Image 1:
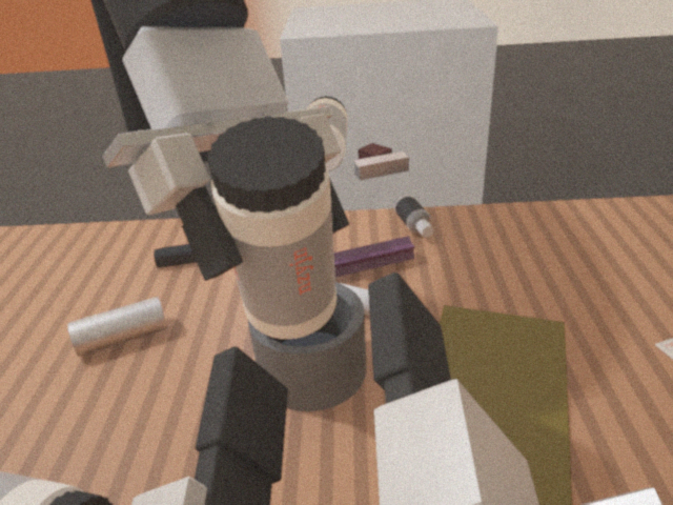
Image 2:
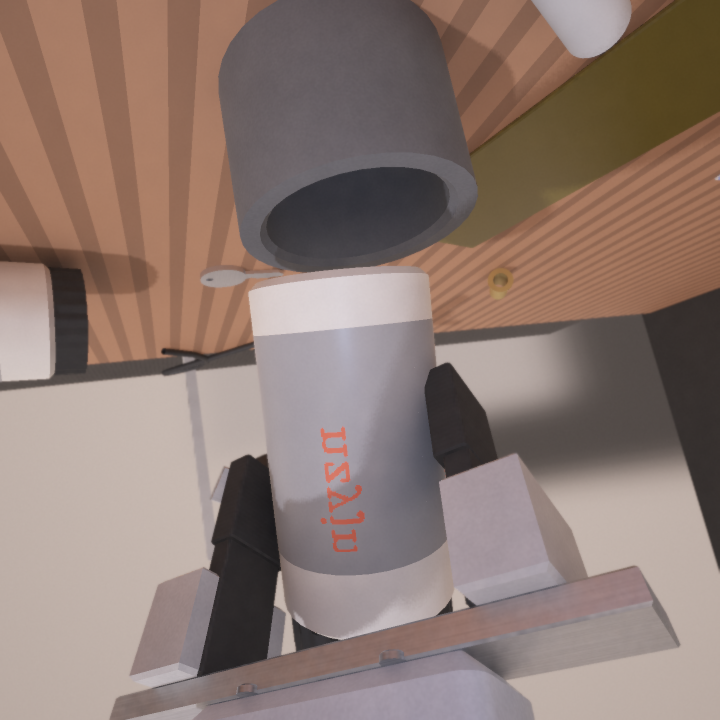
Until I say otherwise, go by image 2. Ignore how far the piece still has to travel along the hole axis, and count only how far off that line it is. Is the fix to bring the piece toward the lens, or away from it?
Toward the lens, 2.3 mm.
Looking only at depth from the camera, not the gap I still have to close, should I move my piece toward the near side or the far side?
Toward the near side.
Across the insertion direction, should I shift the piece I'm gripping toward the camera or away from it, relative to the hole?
I should shift it toward the camera.
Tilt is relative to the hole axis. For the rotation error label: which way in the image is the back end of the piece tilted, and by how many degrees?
Left, 5°
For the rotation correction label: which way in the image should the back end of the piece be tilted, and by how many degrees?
Right, 5°
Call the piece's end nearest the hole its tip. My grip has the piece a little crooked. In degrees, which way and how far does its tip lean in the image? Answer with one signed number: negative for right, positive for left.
-5°
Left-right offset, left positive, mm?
8.8 mm
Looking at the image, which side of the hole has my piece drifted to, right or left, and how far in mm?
Left, 8.8 mm
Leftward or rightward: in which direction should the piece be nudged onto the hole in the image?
Rightward
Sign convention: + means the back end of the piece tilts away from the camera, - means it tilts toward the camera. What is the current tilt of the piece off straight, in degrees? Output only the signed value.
+15
